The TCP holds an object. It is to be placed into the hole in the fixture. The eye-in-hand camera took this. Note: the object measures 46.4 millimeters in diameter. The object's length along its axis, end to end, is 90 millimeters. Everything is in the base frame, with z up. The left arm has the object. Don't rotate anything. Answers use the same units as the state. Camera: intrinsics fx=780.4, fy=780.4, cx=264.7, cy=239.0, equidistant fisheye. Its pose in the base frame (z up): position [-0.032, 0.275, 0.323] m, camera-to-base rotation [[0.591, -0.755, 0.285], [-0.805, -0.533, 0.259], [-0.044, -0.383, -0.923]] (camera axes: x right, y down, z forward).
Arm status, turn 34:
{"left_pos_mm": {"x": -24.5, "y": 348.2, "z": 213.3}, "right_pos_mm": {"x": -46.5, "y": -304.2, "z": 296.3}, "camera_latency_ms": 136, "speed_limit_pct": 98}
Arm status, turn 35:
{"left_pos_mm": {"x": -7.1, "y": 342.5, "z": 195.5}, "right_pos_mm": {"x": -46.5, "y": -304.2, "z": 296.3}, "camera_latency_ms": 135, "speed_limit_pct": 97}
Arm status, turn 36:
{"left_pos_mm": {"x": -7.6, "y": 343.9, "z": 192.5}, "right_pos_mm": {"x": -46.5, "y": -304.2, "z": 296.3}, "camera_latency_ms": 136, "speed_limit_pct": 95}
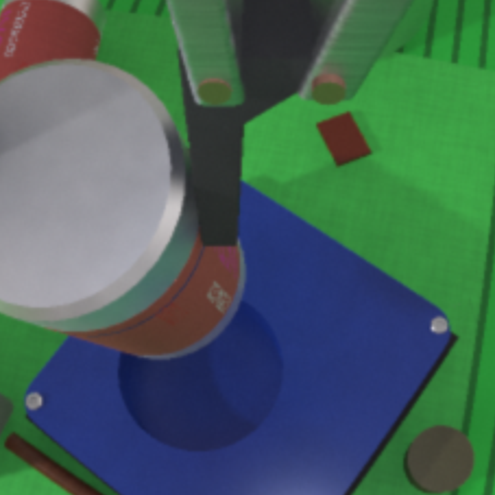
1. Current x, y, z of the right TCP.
{"x": -46.5, "y": -304.2, "z": 296.3}
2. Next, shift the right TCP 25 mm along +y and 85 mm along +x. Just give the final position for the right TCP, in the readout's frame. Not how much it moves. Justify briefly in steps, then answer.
Now at {"x": -46.5, "y": -304.2, "z": 296.3}
Move by {"x": 85.0, "y": 25.0, "z": 0.0}
x: -46.5 + 85.0 = 38.5
y: -304.2 + 25.0 = -279.2
z: 296.3 + 0.0 = 296.3
Answer: {"x": 38.5, "y": -279.2, "z": 296.3}
